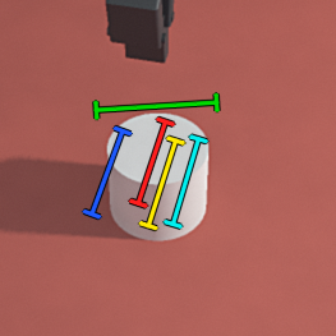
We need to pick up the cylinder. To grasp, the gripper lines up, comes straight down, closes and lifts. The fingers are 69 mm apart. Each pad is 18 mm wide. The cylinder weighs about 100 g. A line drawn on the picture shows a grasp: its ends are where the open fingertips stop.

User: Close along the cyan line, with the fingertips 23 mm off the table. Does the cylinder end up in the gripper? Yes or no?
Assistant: Yes
